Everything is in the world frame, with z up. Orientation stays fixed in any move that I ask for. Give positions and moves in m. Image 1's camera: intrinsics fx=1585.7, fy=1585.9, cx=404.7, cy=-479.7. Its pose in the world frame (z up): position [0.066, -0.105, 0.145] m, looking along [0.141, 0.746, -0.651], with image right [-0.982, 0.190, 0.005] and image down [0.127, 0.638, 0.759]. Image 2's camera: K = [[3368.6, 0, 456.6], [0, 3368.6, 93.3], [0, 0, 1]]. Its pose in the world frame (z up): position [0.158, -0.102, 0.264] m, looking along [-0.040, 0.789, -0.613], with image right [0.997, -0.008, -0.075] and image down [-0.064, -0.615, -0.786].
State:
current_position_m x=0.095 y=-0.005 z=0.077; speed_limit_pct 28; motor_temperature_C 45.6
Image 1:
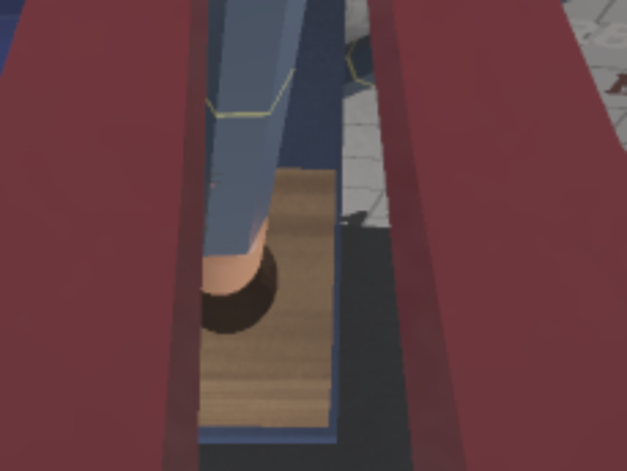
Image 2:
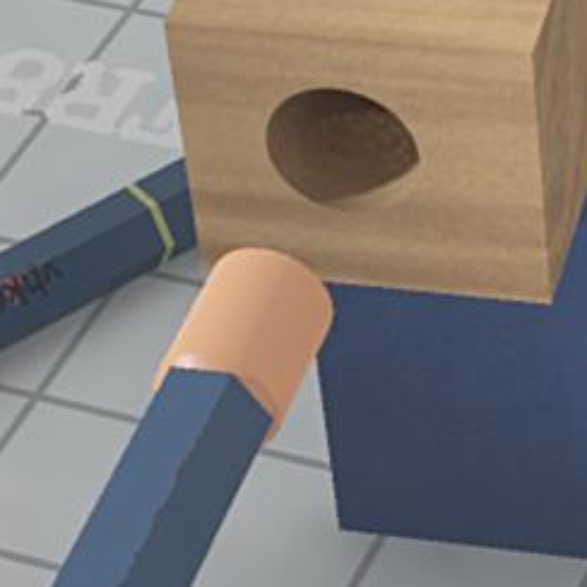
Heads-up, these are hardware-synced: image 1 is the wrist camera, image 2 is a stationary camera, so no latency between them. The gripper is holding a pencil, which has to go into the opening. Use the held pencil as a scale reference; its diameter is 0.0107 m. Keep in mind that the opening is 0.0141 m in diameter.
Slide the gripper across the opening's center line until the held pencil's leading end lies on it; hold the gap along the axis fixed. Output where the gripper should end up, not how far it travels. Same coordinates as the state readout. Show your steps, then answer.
Now at x=0.095 y=-0.005 z=0.077
Move by x=0.000 y=0.000 z=-0.002
x: 0.095 + 0.000 = 0.095
y: -0.005 + 0.000 = -0.005
z: 0.077 - 0.002 = 0.075
Final answer: x=0.095 y=-0.005 z=0.075
